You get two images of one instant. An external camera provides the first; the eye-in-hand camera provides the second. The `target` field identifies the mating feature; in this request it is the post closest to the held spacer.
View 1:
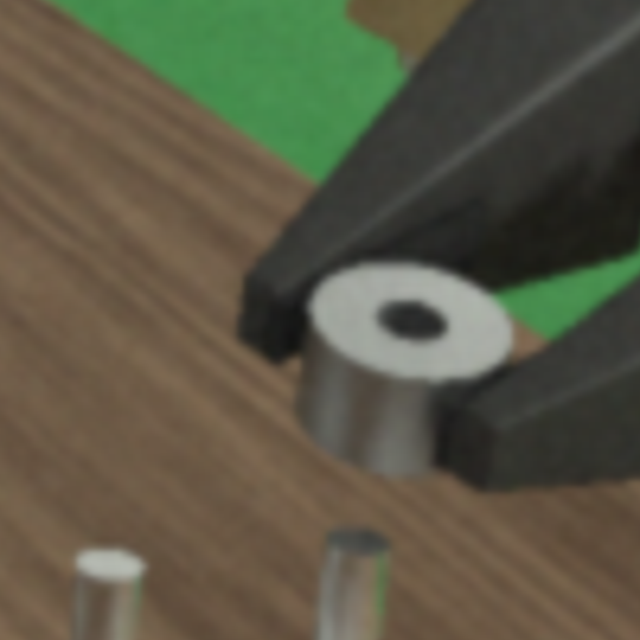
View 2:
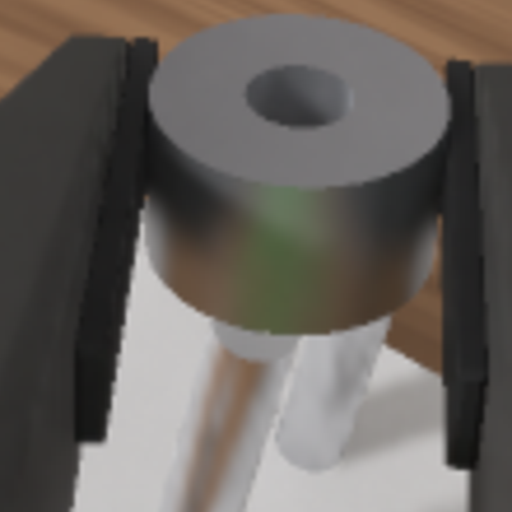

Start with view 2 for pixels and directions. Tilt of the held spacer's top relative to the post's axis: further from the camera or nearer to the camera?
Further

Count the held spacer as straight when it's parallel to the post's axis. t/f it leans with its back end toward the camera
false

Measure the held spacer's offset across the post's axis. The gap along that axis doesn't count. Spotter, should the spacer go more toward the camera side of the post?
No

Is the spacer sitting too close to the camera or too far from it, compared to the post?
Too close

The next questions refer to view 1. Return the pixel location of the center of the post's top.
(358, 541)

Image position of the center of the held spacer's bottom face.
(392, 420)

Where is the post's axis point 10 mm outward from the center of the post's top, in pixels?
(368, 451)

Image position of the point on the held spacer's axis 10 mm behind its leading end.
(408, 338)

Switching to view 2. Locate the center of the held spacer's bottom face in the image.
(289, 242)

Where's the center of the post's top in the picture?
(256, 326)

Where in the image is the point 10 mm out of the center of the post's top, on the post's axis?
(284, 231)

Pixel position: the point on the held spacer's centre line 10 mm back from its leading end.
(297, 123)

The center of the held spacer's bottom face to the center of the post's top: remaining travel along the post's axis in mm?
12.4 mm

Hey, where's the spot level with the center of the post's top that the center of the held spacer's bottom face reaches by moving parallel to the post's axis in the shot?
(253, 362)

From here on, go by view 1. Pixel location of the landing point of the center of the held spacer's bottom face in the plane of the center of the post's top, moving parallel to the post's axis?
(378, 531)
